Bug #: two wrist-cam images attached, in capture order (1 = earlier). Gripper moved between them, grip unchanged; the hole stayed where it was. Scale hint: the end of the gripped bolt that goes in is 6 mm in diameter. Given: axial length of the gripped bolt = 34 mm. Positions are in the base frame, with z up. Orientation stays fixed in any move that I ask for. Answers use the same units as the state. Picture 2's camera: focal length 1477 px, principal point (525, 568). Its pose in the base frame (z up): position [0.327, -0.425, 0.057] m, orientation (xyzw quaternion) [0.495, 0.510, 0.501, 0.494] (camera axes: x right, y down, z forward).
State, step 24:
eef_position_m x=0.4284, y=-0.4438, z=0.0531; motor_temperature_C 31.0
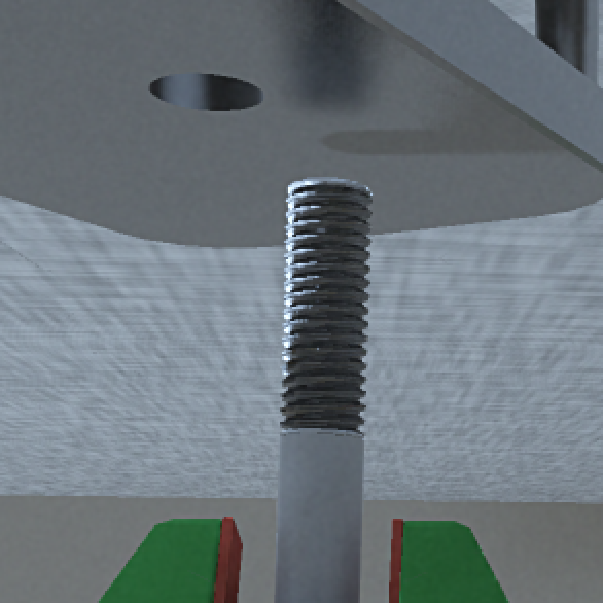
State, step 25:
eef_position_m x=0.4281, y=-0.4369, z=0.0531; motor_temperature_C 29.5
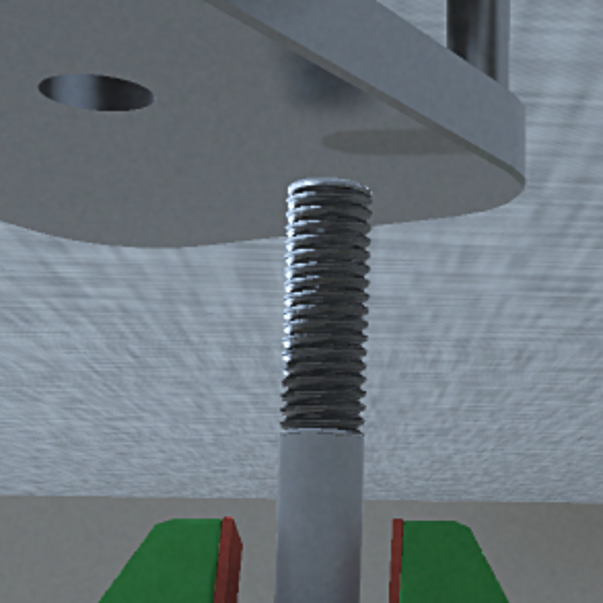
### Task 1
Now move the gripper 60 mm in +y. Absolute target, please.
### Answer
x=0.4281, y=-0.3769, z=0.0531
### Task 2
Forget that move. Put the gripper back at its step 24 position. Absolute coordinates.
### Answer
x=0.4284, y=-0.4438, z=0.0531
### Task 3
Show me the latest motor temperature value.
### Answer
29.5 C
